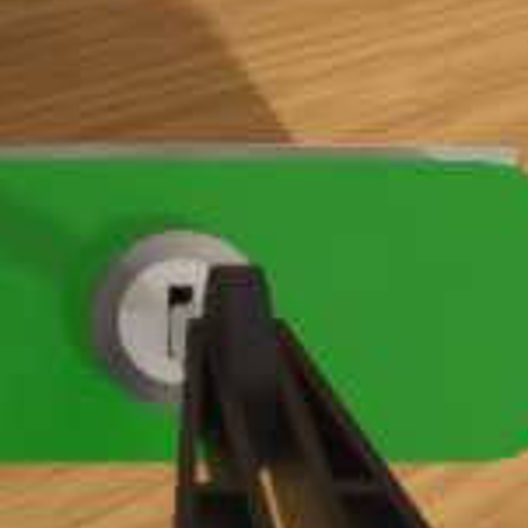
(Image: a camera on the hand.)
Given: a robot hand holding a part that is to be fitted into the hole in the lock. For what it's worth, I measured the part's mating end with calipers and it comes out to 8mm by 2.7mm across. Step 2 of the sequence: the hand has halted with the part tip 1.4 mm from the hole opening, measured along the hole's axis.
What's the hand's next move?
It's lined up and straight, so push it straight in.
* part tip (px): (182, 323)
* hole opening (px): (180, 321)
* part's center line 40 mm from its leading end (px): (241, 372)
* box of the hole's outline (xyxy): [167, 284, 194, 358]
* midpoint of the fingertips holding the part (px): (231, 358)
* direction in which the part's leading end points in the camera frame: [0.00, -0.05, 1.00]
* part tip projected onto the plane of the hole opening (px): (180, 322)
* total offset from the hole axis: 0 mm
